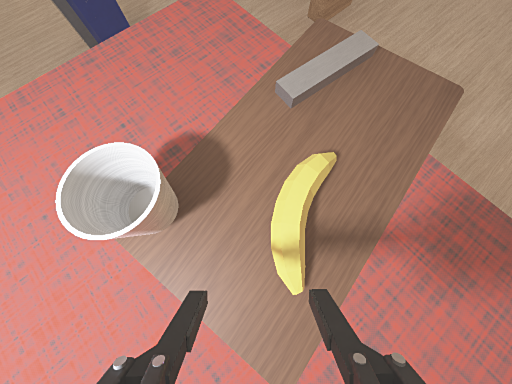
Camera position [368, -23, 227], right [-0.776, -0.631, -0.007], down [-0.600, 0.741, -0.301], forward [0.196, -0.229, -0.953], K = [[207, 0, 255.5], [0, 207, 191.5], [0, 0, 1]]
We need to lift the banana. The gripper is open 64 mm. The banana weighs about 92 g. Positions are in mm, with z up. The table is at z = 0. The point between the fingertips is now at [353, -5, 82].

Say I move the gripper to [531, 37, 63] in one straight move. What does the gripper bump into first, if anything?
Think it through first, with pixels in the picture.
Path of the gripper's tip: [258, 296] to [62, 187]
Height above the table: 82 mm to 63 mm
After 86 mm, a finger hits the cup at [92, 240].
Answer: The cup

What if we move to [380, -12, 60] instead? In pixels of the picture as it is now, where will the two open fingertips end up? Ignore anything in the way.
[195, 260] and [278, 259]

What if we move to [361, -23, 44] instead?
[226, 264] and [303, 263]

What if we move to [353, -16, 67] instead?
[223, 279] and [312, 278]

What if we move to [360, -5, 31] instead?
[215, 281] and [288, 280]

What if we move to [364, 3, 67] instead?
[193, 291] and [284, 290]

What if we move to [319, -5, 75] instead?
[250, 332] and [350, 331]

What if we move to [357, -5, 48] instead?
[214, 286] and [295, 285]

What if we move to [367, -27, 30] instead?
[227, 255] and [297, 254]
